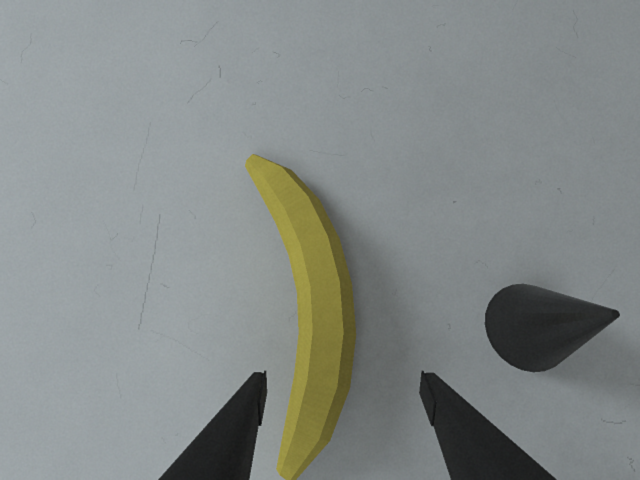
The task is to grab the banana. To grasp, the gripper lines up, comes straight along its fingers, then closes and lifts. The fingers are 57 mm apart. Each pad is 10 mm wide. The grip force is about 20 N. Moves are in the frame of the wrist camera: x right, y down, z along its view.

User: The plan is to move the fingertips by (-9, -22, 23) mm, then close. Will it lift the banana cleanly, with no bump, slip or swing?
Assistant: No
